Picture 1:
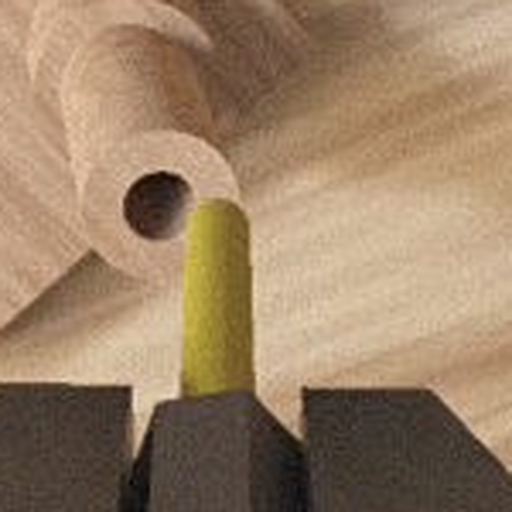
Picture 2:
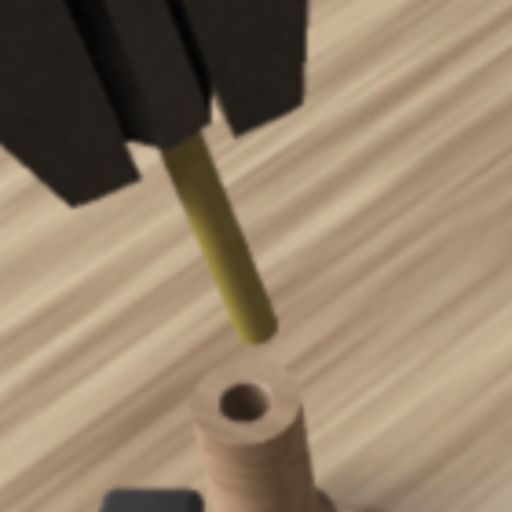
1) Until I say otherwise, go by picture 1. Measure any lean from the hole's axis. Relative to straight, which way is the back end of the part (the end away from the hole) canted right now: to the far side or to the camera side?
Camera side
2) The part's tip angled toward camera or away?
away
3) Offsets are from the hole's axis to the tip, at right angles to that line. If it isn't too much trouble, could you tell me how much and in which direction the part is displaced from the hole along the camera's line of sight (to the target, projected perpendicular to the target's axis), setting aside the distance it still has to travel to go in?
0.9 mm toward the camera
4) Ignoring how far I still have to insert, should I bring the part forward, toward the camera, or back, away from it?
I should bring it back.
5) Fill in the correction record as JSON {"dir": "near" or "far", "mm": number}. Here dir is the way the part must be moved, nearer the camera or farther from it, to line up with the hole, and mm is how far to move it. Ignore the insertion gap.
{"dir": "far", "mm": 0.9}
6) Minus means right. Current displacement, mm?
-3.2 mm
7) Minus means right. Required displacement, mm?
3.2 mm
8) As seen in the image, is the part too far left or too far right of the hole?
Too far right
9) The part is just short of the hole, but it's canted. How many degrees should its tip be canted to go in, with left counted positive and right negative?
+8°
